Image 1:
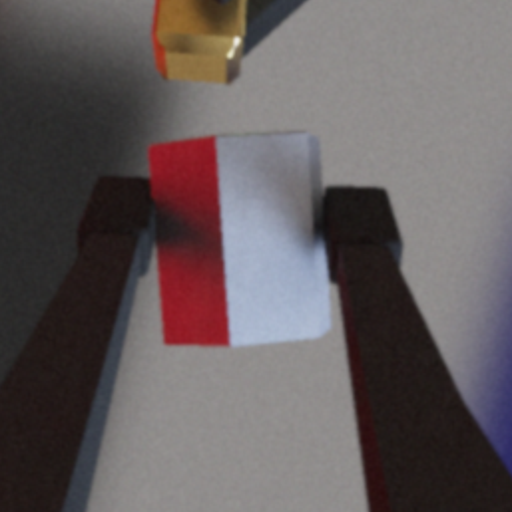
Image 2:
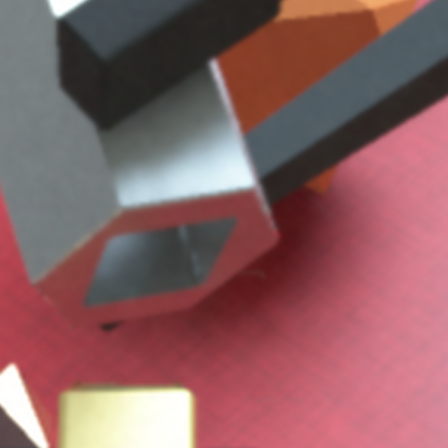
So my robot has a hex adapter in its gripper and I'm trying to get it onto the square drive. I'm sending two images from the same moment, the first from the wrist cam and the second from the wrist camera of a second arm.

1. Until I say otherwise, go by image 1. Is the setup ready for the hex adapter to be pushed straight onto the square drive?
Not yet. Swing the hex adapter's back end 10° to the left and 18° nearer to the camera, pivoting on its leading end. Twist it 12° clockwise, as seen from its back end. Move the hex adapter 6.6 mm to the left and 3.2 mm further from the camera. Then push it straight on.
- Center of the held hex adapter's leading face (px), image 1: (235, 140)
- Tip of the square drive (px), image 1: (196, 68)
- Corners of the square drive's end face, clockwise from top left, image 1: (158, 48), (232, 54), (231, 86), (162, 81)
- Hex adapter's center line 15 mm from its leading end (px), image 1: (243, 246)
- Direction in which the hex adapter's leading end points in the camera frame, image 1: [-0.07, -0.99, -0.14]
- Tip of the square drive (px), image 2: (126, 409)
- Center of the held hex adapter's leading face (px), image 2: (158, 263)
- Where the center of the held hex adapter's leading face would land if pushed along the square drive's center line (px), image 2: (158, 371)
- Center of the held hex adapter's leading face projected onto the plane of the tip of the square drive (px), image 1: (242, 62)
